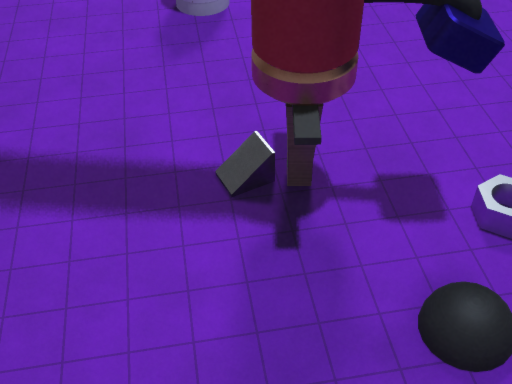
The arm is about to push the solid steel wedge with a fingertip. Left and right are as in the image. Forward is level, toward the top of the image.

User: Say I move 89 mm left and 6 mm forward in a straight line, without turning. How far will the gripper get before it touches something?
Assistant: About 10 mm
